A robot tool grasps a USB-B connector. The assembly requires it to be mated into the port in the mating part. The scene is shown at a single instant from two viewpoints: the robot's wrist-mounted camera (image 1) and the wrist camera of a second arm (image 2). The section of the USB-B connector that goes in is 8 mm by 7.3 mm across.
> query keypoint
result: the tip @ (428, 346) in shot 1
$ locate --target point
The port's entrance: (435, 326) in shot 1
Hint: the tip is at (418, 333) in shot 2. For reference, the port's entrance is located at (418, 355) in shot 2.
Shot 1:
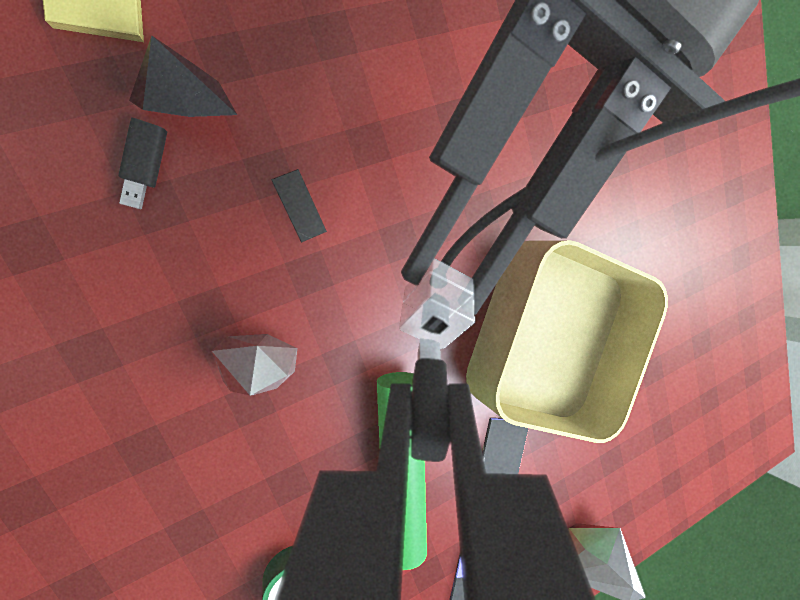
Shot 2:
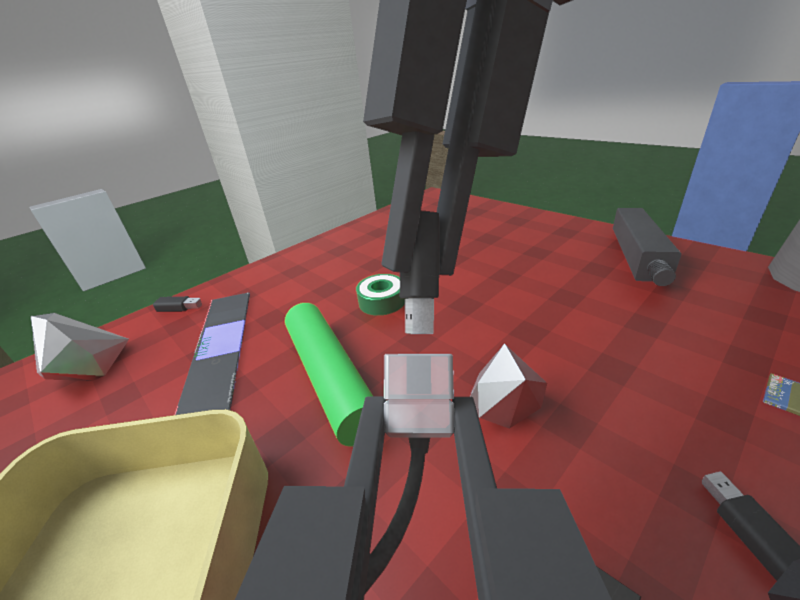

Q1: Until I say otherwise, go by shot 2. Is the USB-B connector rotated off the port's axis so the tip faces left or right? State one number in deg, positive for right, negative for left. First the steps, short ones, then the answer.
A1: Tip at (418, 333)
30 mm back along its center line: (419, 245)
If it were straight, that would be at (417, 248)
The difference has a component of 1.4 px right
At about 2.88 px/mm, that's 1.4 / 2.88 = 0.5 mm
Its tail end leans asin(0.5 / 30) = 1° that way, so its tip points left
Answer: -1
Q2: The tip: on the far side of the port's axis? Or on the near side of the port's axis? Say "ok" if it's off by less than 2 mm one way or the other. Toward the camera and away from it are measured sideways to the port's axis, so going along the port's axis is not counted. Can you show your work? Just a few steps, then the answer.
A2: Shot 2: tip at (418, 333), port at (418, 355)
Shot 1: tip at (428, 346), port at (435, 326)
Let g be the gap along the axis, d the offset away from shot 2's camera, and s the offset to the right in shot 2
s ≈ 0.1 mm
In shot 2 it looks 7.4 mm out along the axis: 1.0 g - 0.04 d = 7.4
In shot 1 it looks 7.7 mm out along the axis: 0.76 g + 0.56 d - 0.34 s = 7.7
Solving: g = 7.5 mm, d = 3.6 mm
Answer: Far side
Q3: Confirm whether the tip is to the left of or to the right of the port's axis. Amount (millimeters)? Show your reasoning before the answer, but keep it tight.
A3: Tip at (418, 333), port at (418, 355)
Gap along the axis ≈ 7.5 mm
Pushed straight in, it lands at (418, 355)
Its miss has a component of 0.4 px right
Scale that way ≈ 3.03 px/mm
Offset = 0.4 / 3.03 = 0.1 mm
Answer: Right, 0.1 mm
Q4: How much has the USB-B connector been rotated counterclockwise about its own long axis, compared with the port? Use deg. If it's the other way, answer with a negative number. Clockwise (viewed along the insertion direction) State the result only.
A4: 25
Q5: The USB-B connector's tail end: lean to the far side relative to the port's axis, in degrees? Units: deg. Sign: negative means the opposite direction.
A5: -9
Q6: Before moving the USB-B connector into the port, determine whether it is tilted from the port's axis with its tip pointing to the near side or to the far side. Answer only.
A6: Far side
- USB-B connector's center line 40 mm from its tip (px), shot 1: (430, 447)
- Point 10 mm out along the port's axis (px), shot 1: (434, 347)
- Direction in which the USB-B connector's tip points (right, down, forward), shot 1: [0.05, -0.61, 0.79]
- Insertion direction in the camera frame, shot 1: [0.11, -0.71, 0.69]
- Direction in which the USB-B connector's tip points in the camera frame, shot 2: [-0.01, 1.00, -0.03]
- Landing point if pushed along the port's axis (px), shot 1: (429, 331)
